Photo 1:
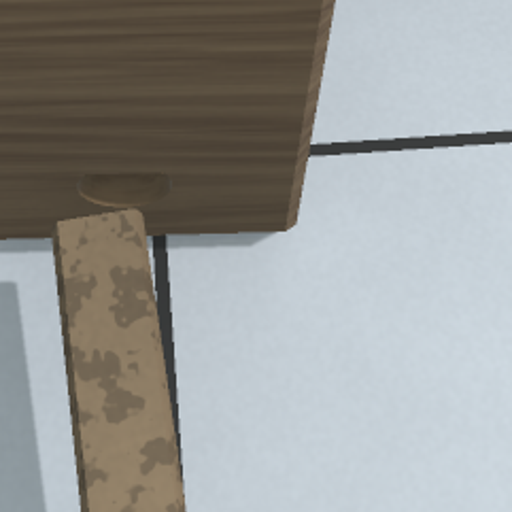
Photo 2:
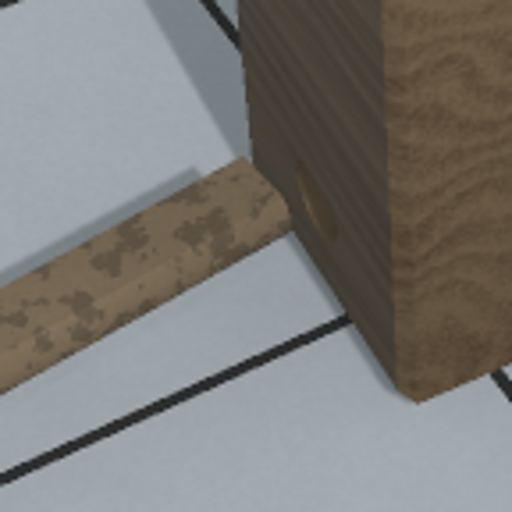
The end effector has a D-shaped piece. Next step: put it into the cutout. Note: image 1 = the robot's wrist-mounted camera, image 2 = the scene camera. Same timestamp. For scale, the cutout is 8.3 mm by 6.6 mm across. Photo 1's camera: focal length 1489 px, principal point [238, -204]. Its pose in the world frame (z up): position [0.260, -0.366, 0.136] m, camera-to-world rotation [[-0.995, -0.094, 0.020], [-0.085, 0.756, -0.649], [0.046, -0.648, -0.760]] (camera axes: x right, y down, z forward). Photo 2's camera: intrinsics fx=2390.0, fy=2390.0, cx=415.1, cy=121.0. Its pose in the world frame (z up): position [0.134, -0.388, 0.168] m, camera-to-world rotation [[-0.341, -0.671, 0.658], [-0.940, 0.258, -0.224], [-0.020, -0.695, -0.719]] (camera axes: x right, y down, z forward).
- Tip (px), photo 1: [97, 225]
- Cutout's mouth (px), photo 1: [124, 186]
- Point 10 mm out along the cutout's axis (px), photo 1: [124, 297]
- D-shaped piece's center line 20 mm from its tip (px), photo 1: [128, 470]
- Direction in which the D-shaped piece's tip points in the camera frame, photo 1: [-0.18, -0.78, 0.60]
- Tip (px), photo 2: [266, 194]
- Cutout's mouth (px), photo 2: [316, 199]
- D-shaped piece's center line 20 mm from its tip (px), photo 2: [67, 304]
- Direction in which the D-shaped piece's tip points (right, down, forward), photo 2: [0.82, -0.45, 0.36]
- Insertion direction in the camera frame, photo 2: [0.89, -0.35, 0.31]
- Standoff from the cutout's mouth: 3.7 mm
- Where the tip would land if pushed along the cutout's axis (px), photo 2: [304, 179]
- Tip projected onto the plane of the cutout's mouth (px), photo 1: [98, 184]
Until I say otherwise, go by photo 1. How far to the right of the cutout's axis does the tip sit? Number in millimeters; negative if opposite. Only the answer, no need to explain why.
-2.4
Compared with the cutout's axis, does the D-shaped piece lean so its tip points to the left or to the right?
Left
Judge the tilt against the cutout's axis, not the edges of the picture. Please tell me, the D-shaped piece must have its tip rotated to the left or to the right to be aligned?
To the right.
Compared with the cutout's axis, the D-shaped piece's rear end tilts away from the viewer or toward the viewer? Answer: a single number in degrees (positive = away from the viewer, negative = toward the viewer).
2
